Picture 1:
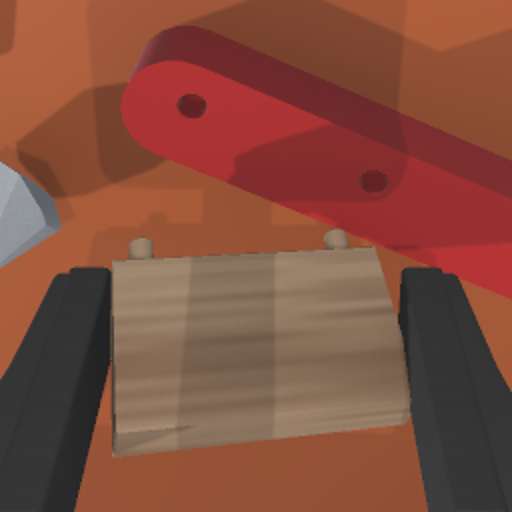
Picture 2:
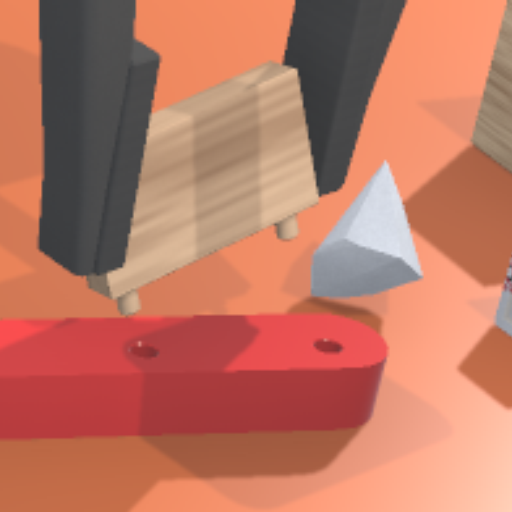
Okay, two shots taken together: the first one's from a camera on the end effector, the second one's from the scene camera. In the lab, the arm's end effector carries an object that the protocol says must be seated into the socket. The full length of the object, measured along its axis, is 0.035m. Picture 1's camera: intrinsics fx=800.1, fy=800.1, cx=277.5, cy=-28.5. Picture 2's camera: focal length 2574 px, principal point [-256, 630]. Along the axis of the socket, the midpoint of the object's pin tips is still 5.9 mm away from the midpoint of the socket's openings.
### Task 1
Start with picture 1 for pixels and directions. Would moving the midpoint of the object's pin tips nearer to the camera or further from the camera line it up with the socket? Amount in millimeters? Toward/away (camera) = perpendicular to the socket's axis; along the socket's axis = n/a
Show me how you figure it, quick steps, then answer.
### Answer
Picture 1: leading end at [240, 237], socket at [284, 145]
Picture 2: leading end at [209, 274], socket at [236, 348]
Let g be the gap along the axis, d the offset away from picture 1's camera, and s the offset to the right in picture 1
s ≈ -6.1 mm
In picture 1 it looks 18.0 mm out along the axis: 0.59 g + 0.81 d + 0.03 s = 18.0
In picture 2 it looks 13.2 mm out along the axis: 0.89 g + 0.33 d - 0.32 s = 13.2
Solving: g = 5.9 mm, d = 18.1 mm
Answer: 18.1 mm nearer

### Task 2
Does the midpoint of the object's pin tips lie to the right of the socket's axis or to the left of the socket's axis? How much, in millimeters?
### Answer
6.1 mm left

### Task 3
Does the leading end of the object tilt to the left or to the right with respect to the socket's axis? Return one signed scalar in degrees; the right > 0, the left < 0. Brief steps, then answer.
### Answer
Leading end at [240, 237]
30 mm back along its center line: [266, 398]
If it were straight, that would be at [219, 372]
The difference has a component of 49.8 px to the right
At about 6.28 px/mm, that's 49.8 / 6.28 = 7.9 mm
Its rear end leans asin(7.9 / 30) = 15° that way, so its leading end points to the left
Answer: -15

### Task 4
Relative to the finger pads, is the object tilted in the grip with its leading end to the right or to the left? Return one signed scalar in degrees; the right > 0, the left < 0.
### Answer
-10

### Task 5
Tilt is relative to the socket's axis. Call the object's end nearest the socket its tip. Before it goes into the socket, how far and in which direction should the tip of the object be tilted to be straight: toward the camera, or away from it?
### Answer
13° away from the camera

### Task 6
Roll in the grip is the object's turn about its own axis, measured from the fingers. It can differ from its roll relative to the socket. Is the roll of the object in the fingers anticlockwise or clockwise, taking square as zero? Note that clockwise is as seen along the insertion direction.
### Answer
clockwise

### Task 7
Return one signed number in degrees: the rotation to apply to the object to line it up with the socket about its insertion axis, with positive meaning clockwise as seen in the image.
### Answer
15

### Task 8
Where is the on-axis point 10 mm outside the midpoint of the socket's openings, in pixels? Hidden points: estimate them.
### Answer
[281, 179]

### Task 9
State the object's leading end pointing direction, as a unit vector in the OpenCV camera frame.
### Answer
[-0.18, -0.61, 0.77]

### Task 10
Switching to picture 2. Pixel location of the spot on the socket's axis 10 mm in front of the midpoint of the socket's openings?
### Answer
[246, 301]

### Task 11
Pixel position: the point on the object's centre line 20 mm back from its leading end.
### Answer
[192, 181]

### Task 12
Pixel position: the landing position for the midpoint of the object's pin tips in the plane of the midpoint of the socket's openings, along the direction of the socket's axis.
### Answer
[204, 300]

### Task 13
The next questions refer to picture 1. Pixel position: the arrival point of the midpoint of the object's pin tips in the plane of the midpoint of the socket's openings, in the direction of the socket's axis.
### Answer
[243, 216]

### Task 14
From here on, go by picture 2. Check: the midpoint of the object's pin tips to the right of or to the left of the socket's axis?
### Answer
left

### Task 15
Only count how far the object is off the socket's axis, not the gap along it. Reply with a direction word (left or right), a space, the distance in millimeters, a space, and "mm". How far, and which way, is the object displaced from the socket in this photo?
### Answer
left 7.9 mm
